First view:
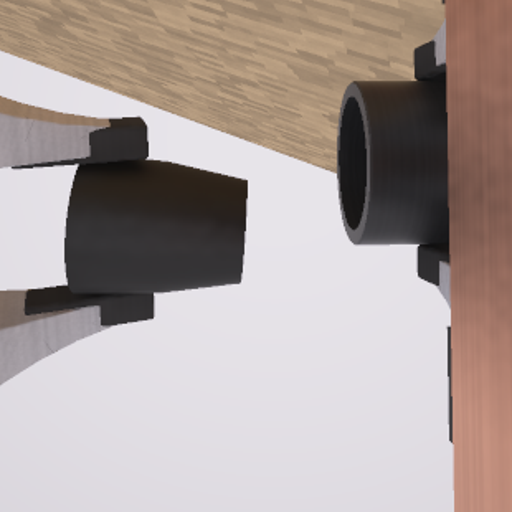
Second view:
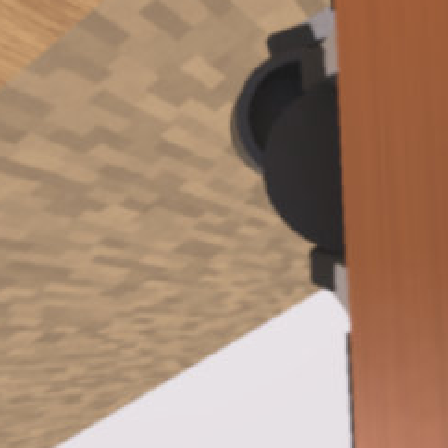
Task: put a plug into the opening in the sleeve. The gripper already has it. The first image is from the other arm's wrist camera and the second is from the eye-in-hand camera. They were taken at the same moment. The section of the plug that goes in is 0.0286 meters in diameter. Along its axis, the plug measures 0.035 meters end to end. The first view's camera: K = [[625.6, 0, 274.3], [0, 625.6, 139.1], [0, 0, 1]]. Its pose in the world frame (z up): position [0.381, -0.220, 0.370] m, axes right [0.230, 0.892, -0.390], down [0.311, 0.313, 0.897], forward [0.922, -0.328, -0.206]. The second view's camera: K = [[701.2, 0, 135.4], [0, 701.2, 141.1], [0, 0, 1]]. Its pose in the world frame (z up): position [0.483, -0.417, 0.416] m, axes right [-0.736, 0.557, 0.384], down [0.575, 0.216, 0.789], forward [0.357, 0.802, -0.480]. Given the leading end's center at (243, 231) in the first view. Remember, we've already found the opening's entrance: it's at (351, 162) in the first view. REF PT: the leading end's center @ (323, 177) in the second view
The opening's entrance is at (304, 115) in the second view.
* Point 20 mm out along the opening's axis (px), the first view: (259, 163)
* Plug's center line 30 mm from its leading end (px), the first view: (106, 223)
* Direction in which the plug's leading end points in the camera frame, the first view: [1.00, 0.07, 0.07]
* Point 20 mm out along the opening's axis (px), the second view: (317, 109)
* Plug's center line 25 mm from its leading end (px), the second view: (340, 170)
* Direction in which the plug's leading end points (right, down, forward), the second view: [0.13, 0.10, 0.99]
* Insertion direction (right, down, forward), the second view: [0.09, 0.04, 0.99]
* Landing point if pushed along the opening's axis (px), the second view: (307, 175)
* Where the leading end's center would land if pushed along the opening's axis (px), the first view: (348, 229)
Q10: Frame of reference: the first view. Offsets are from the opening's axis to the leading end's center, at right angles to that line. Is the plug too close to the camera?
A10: No.
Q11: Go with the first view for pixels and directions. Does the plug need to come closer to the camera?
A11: Yes.
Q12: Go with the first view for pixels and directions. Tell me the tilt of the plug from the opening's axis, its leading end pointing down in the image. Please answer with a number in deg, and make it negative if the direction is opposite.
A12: +4
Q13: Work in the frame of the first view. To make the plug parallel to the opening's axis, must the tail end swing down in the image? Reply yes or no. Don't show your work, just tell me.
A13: Yes
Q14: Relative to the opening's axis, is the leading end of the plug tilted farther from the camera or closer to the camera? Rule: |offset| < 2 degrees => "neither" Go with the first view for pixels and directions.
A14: neither
